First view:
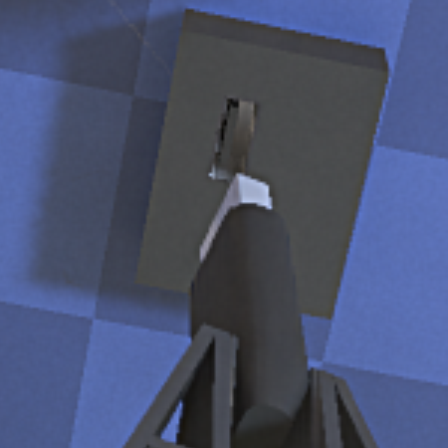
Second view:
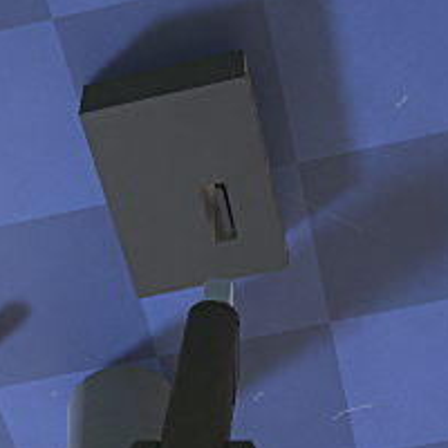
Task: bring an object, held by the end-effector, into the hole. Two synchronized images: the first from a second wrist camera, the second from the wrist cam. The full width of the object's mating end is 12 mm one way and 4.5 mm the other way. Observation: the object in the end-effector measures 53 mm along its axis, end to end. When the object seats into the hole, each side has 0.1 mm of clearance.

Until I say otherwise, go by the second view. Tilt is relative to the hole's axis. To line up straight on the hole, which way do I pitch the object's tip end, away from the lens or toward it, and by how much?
Toward the lens, 4.3°
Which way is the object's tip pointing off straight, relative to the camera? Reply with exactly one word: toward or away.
away
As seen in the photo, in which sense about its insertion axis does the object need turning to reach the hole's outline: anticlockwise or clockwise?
anticlockwise
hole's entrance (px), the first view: [234, 140]
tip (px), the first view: [233, 217]
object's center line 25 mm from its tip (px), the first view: [242, 313]
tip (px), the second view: [219, 309]
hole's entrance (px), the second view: [219, 213]
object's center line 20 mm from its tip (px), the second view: [209, 370]
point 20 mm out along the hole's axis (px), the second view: [221, 267]
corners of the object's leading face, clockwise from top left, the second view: [206, 277], [233, 278], [233, 341], [206, 340]
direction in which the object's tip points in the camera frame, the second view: [0.07, -0.56, 0.83]
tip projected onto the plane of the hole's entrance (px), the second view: [217, 216]
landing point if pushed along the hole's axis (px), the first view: [238, 138]
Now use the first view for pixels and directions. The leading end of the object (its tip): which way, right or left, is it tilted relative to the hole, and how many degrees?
Left, 3.8°
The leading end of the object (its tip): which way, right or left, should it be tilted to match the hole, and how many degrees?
Right, 3.8°
